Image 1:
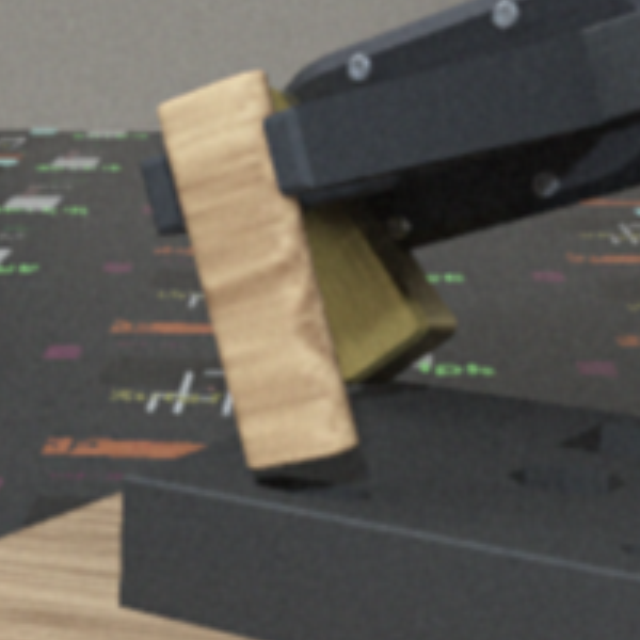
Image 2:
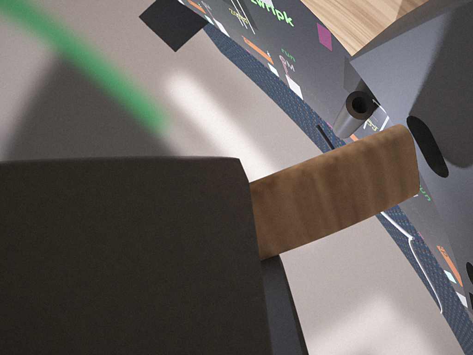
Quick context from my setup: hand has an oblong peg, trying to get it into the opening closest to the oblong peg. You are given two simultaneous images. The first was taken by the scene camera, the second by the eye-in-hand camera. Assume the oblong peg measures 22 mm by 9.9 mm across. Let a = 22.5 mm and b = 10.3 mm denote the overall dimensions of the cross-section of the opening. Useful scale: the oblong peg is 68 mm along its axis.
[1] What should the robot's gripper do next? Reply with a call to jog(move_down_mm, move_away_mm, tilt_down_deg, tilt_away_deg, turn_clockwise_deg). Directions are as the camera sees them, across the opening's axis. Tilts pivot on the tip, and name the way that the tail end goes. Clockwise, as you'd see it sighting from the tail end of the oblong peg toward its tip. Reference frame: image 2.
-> jog(1.9, -2.6, 17, 10, -4)

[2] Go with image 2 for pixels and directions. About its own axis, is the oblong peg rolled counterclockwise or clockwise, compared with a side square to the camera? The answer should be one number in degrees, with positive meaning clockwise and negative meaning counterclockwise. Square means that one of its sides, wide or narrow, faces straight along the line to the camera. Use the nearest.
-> 26.6
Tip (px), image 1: [303, 457]
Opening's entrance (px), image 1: [311, 488]
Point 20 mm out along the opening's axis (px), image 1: [318, 380]
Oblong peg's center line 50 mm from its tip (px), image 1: [234, 186]
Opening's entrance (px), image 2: [428, 148]
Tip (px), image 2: [408, 159]
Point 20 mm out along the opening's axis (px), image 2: [382, 194]
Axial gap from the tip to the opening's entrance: 6 mm
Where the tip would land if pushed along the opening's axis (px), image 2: [421, 146]
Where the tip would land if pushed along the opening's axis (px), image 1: [301, 491]
